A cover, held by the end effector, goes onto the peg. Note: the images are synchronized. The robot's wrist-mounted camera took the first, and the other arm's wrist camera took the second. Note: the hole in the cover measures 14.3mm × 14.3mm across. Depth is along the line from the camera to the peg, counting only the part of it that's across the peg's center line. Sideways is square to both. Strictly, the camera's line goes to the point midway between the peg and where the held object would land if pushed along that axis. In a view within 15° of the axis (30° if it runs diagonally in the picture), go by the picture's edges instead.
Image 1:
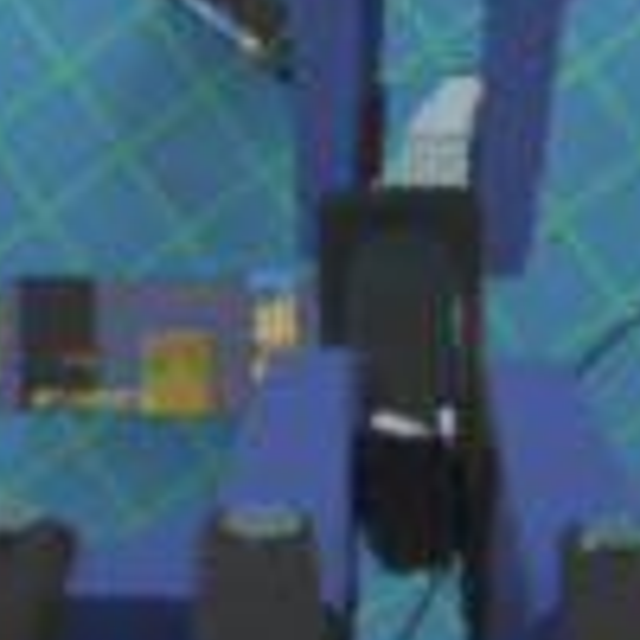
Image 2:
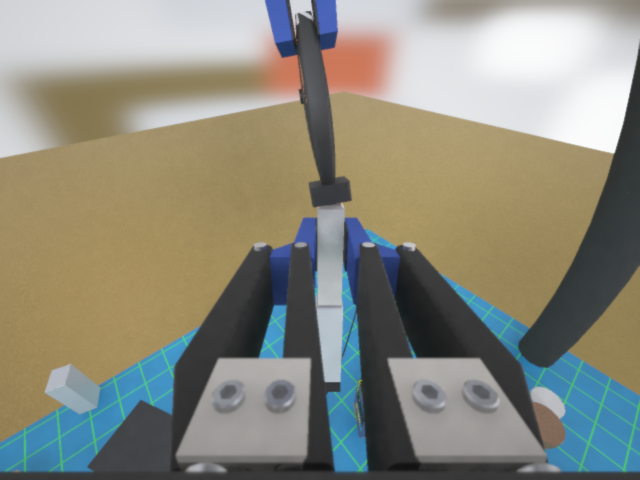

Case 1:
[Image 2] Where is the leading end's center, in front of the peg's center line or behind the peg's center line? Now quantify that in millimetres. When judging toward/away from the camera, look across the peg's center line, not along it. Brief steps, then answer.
Image 2: leading end at [330, 200], peg at [330, 203]
Image 1: leading end at [398, 263], peg at [399, 275]
Let g be the gap along the axis, d the offset away from image 2's camera, and s the offset to the right in image 2
s ≈ 0.0 mm
In image 2 it looks 1.5 mm out along the axis: 0.97 g + 0.24 d = 1.5
In image 1 it looks -1.1 mm out along the axis: 0.28 g + 0.87 d + 0.4 s = -1.1
Solving: g = 2.0 mm, d = -1.9 mm
Answer: In front, 1.9 mm
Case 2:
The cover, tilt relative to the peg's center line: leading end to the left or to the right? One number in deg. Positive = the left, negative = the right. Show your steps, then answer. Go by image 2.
Leading end at [330, 200]
50 mm back along its center line: [313, 87]
If it were straight, that would be at [332, 85]
The difference has a component of 18.8 px to the left
At about 2.33 px/mm, that's 18.8 / 2.33 = 8.1 mm
Its back end leans asin(8.1 / 50) = 9° that way, so its leading end points to the right
Answer: -9
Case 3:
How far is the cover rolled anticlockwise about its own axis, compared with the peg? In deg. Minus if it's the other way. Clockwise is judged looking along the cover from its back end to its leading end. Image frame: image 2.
+4
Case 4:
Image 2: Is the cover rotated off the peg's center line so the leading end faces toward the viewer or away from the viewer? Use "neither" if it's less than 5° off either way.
neither
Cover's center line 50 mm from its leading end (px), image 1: [408, 402]
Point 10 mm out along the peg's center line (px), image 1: [387, 296]
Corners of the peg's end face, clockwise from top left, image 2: [320, 200], [339, 200], [341, 205], [320, 205]
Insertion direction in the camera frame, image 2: [0.00, 0.93, 0.37]
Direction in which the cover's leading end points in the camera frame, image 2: [0.16, 0.92, 0.36]
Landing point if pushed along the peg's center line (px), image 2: [330, 204]
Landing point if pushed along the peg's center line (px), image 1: [400, 259]
